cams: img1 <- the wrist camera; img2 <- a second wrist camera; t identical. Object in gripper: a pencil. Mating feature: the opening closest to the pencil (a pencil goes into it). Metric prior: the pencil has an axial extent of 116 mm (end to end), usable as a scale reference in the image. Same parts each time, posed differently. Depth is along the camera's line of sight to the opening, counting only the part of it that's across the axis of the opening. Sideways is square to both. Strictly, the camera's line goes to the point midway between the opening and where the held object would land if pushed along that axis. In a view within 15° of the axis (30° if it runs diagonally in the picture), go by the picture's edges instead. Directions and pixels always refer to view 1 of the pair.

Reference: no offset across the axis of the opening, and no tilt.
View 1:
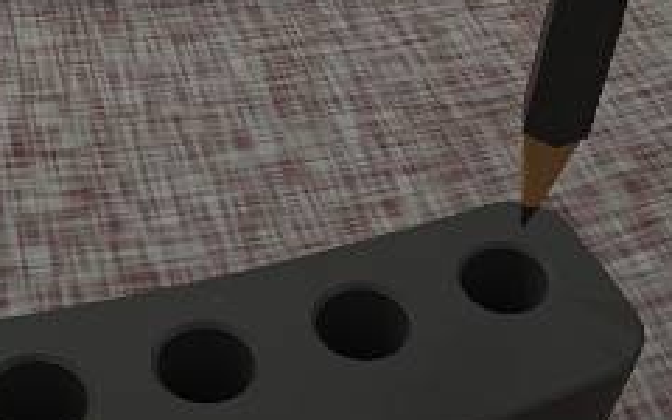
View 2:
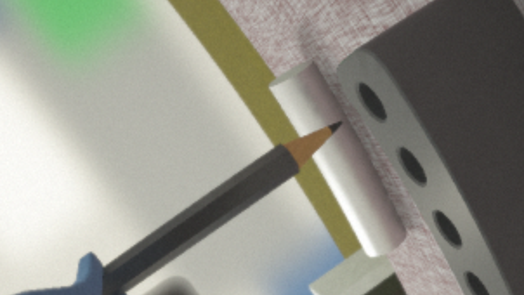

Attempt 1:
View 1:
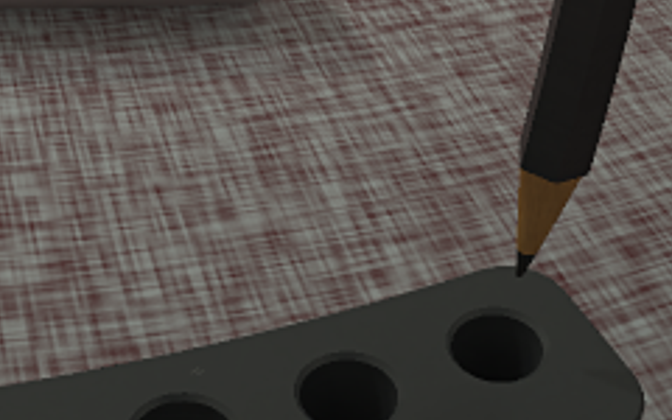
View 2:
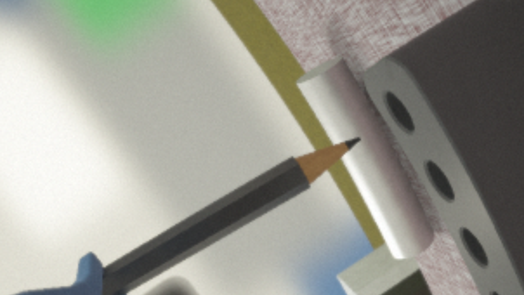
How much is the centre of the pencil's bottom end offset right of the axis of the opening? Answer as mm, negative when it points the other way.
0.0
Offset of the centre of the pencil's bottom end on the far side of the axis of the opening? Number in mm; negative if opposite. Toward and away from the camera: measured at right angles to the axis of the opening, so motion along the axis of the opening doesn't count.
0.0
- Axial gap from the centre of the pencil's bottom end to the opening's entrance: 12.9 mm

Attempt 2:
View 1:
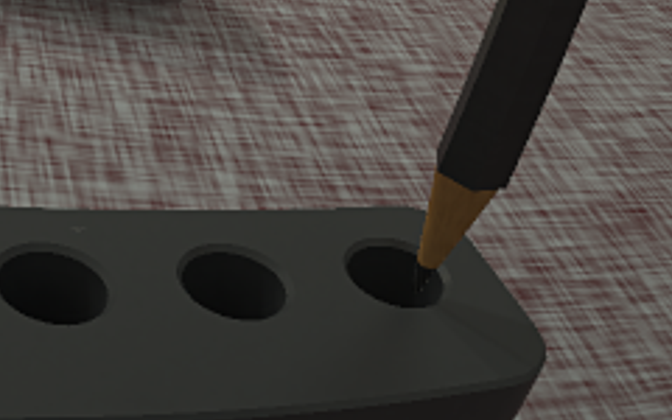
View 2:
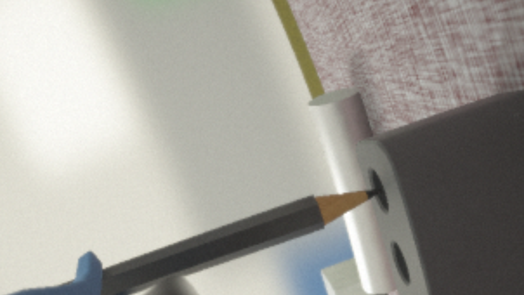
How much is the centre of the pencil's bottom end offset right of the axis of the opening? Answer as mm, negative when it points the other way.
+2.7
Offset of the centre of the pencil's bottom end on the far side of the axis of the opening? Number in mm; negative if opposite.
-2.4
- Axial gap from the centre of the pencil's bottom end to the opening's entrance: 0.2 mm
